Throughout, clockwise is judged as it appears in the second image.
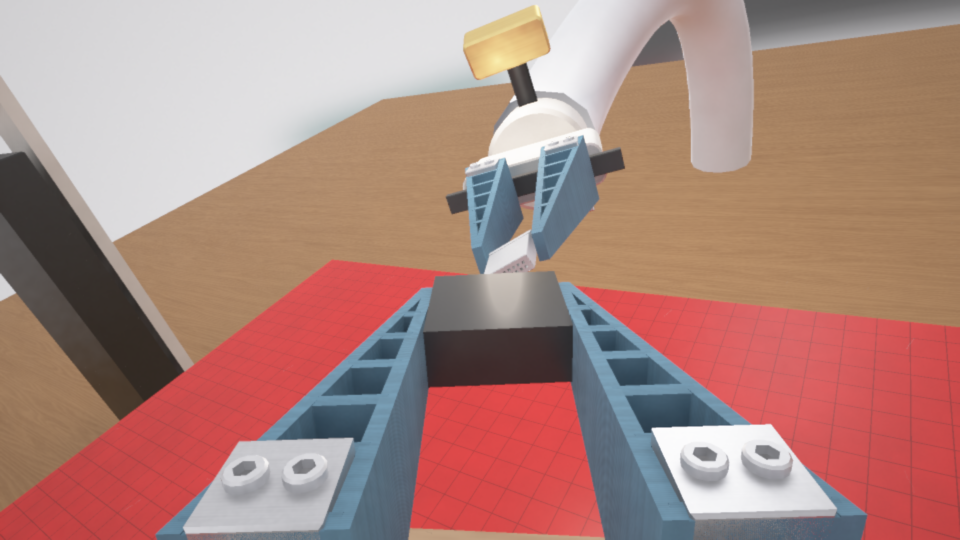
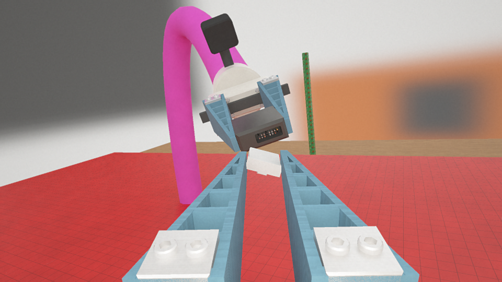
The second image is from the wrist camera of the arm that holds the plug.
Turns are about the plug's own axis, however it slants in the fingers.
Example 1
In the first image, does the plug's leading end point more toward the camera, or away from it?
toward
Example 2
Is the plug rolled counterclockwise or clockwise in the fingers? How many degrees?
clockwise, 17.1°
